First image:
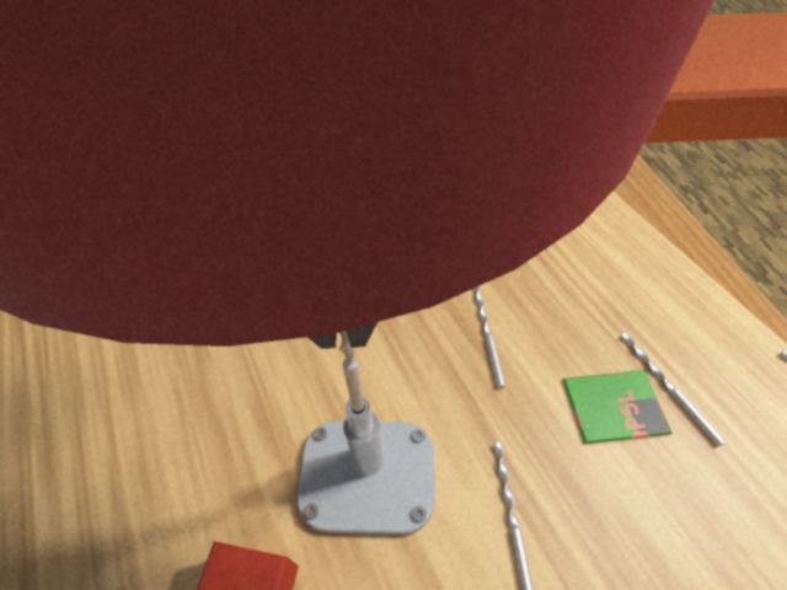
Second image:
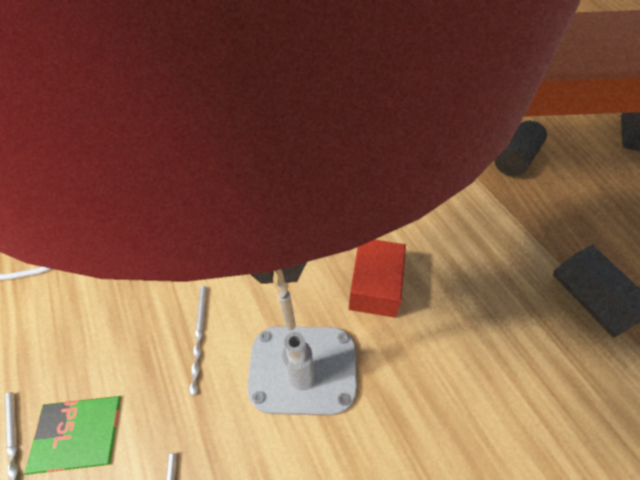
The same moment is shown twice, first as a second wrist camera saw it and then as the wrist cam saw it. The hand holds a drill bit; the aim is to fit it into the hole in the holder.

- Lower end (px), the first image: (357,405)
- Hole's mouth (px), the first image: (357,407)
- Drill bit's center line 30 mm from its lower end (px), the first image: (346,346)
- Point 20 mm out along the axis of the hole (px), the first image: (351,373)
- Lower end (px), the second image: (290,325)
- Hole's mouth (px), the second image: (294,341)
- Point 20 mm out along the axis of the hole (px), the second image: (289,318)
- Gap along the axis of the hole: 7.2 mm
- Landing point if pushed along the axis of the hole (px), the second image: (292,333)
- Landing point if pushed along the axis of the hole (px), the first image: (360,416)

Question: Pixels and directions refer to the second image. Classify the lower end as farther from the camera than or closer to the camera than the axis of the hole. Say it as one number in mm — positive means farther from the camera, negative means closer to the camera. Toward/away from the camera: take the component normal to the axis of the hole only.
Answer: 2.7

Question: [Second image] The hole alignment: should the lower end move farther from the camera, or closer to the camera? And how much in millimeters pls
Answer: Closer, 2.7 mm

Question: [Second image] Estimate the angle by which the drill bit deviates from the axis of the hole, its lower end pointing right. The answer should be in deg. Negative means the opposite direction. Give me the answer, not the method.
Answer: 0

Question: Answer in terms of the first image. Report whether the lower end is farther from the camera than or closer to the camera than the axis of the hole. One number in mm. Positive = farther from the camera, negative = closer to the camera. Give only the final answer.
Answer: -2.7

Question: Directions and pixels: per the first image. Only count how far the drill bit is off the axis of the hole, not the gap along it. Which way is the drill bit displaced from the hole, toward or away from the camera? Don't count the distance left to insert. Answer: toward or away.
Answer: toward
